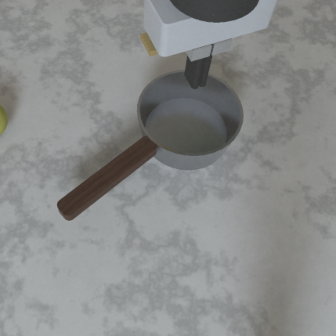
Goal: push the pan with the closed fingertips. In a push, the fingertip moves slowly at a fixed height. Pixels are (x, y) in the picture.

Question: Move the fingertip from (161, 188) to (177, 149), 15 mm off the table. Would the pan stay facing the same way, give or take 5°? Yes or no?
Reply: Yes
